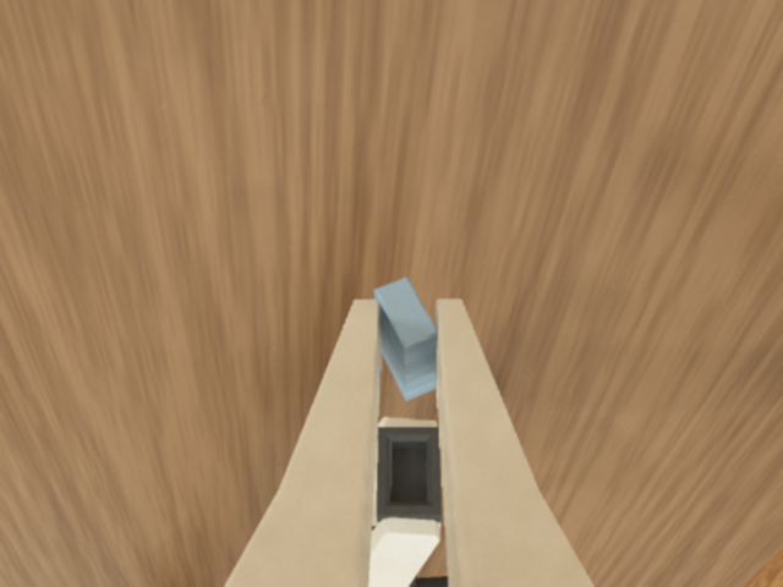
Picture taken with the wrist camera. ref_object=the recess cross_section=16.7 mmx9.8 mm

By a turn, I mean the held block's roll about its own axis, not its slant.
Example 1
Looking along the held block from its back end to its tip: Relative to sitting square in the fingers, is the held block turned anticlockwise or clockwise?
anticlockwise
